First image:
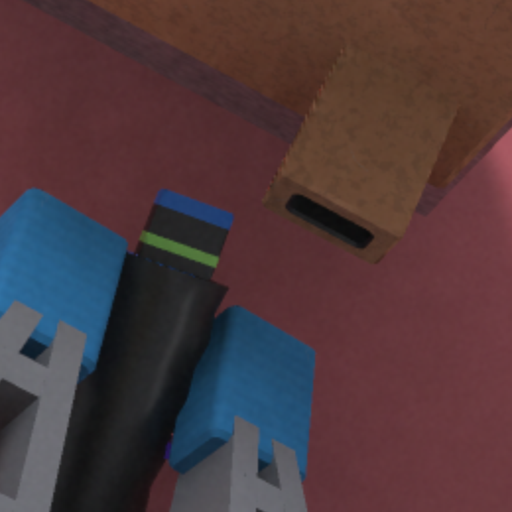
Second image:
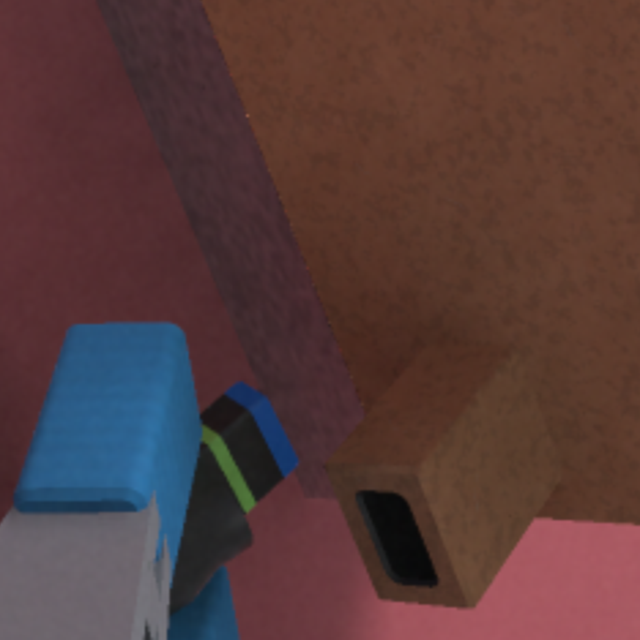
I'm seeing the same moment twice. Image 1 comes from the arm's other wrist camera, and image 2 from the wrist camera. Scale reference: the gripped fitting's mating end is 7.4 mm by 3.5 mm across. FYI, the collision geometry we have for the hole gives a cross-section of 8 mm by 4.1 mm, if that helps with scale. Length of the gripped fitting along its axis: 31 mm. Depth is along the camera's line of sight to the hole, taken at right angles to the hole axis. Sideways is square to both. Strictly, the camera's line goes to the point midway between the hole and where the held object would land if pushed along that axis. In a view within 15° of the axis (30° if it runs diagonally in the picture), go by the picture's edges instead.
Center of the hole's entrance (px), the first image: (329,221)
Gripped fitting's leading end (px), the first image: (197,201)
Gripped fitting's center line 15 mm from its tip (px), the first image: (139,353)
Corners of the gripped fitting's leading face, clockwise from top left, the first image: (158,187), (164,188), (236,214), (228,213)
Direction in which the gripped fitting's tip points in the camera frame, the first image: [0.33, -0.92, 0.23]
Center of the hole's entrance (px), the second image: (397,539)
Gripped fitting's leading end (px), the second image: (270,422)
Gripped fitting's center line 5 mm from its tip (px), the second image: (217,468)
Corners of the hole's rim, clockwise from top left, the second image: (356,493), (402,496), (437,584), (392,580)
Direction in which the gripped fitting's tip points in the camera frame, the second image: [0.68, -0.57, 0.46]
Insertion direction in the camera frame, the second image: [0.46, -0.45, 0.76]
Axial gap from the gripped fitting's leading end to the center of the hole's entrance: 2 mm
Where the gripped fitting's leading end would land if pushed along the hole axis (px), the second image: (287,403)
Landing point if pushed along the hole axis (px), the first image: (208,181)
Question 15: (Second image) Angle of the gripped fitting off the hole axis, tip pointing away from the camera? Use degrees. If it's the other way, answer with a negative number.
-22
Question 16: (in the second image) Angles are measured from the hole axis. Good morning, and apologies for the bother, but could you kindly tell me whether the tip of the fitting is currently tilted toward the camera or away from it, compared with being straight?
Toward
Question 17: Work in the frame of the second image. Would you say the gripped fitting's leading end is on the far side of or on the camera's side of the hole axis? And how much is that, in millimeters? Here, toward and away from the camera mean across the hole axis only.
4 mm to the camera's side
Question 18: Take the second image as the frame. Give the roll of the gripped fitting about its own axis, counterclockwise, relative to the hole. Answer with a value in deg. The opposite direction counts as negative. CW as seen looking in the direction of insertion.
-11
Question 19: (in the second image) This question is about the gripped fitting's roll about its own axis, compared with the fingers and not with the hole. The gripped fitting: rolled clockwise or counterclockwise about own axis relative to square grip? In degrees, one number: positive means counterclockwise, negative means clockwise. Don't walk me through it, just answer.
9
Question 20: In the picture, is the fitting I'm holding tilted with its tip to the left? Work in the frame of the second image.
No
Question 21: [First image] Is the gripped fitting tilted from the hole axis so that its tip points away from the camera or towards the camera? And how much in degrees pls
21° towards
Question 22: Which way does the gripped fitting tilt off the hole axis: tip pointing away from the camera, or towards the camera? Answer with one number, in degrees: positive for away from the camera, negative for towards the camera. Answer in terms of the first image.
-21
